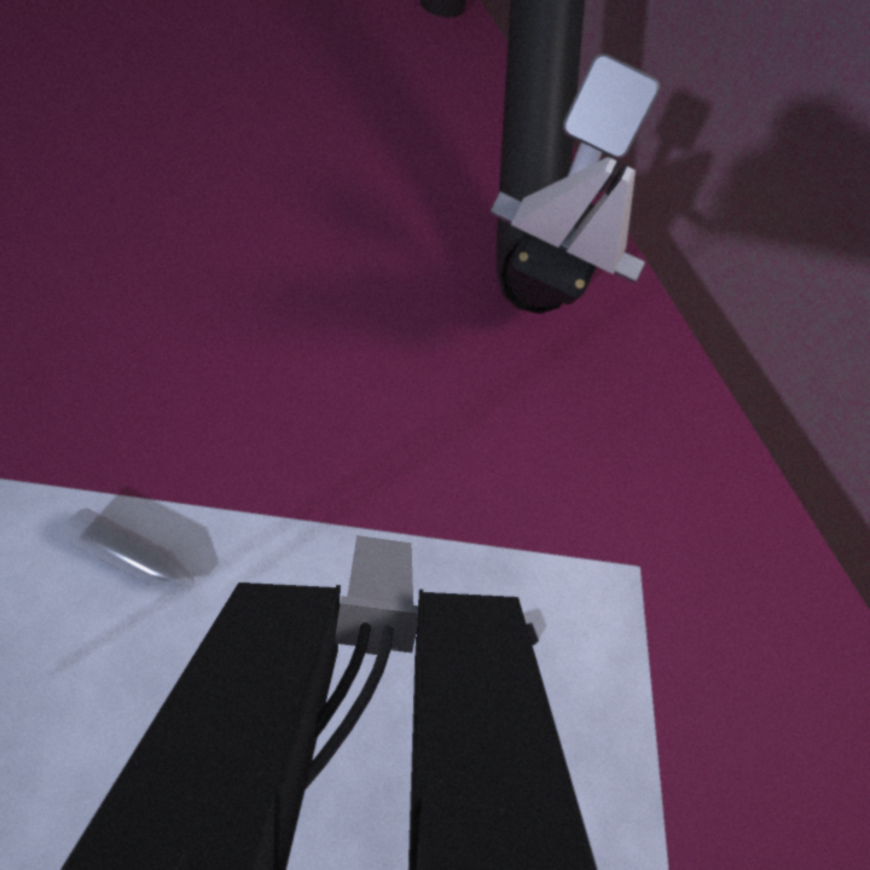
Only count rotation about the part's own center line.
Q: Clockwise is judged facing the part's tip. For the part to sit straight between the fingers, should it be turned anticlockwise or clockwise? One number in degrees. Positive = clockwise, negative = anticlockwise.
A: 6

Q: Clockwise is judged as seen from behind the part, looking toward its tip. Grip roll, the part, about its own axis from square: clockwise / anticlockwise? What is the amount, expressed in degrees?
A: clockwise, 6 degrees

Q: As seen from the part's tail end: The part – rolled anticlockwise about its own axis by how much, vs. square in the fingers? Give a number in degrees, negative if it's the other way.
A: -6

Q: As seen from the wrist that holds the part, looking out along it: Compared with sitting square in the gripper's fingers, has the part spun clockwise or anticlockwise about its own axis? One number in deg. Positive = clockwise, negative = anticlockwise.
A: 6
